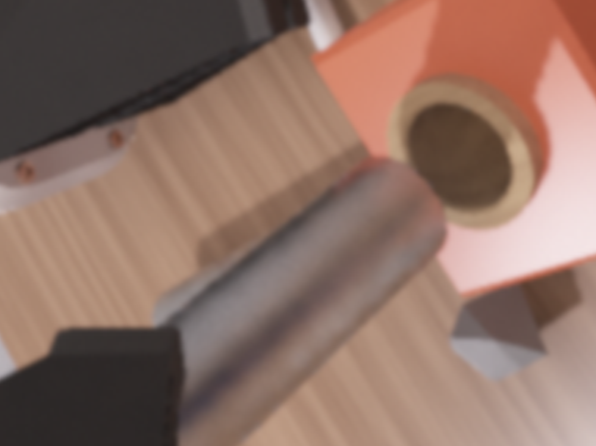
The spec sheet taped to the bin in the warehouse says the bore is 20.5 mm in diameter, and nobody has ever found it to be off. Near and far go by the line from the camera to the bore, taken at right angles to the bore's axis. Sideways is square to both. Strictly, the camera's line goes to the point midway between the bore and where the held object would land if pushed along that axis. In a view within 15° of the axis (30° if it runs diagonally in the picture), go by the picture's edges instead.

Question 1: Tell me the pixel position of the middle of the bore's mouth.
(456, 158)
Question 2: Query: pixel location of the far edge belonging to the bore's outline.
(426, 188)
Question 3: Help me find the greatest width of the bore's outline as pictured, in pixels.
120
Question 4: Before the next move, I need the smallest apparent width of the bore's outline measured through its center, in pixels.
88
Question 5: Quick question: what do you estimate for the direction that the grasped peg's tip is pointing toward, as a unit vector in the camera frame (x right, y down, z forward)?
[0.62, -0.44, 0.65]
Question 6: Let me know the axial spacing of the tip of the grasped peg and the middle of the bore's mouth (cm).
0.91
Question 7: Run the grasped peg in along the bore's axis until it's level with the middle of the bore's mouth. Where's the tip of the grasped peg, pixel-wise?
(433, 174)
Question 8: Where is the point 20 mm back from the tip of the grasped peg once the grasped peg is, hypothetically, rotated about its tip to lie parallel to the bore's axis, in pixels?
(339, 267)
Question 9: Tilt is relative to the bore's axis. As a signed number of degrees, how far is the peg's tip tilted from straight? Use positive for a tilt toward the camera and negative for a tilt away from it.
+9°
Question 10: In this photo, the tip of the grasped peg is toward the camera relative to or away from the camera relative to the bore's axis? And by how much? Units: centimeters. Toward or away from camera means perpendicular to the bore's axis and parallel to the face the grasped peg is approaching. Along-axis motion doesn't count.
0.66 cm away
